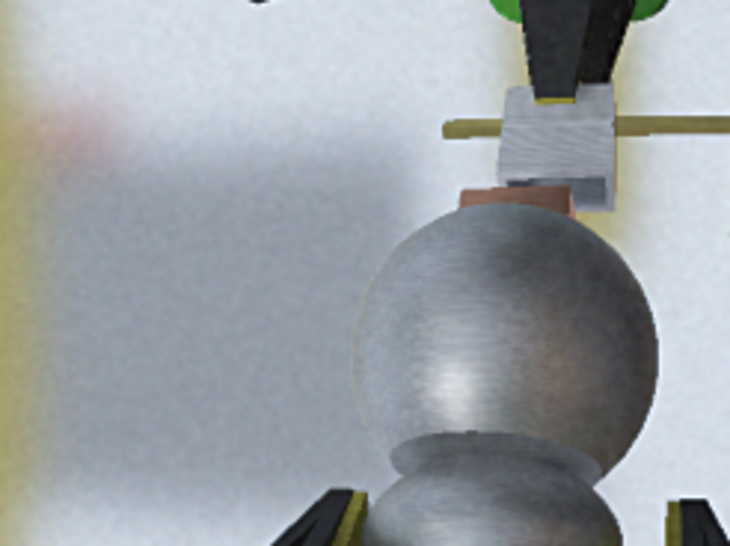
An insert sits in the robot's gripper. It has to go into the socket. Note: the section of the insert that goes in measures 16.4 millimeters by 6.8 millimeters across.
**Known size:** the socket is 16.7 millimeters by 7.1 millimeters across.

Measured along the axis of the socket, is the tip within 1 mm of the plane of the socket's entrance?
no
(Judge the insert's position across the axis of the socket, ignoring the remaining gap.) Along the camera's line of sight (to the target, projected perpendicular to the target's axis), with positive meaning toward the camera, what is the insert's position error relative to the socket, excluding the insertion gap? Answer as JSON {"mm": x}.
{"mm": 13.2}
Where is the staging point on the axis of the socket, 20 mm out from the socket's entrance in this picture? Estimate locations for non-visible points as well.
[552, 284]
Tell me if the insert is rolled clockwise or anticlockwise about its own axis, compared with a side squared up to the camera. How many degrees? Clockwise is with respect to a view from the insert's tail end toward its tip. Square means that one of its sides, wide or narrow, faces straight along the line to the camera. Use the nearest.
13° anticlockwise
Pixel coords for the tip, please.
[518, 199]
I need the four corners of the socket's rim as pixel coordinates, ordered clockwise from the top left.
[505, 179], [605, 176], [607, 206], [510, 208]
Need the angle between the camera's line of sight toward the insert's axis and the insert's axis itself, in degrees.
55
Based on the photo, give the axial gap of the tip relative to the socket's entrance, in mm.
15.0
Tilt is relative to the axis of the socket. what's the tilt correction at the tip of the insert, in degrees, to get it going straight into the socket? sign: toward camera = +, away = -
-9°
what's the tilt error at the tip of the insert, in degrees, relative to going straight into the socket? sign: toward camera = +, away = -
+9°
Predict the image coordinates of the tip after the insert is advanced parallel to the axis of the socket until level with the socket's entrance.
[525, 132]
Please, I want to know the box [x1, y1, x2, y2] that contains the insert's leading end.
[463, 185, 573, 213]
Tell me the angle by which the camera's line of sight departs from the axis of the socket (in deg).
45
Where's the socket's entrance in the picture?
[556, 192]
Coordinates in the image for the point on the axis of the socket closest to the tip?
[553, 260]
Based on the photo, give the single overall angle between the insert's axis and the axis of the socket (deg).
9
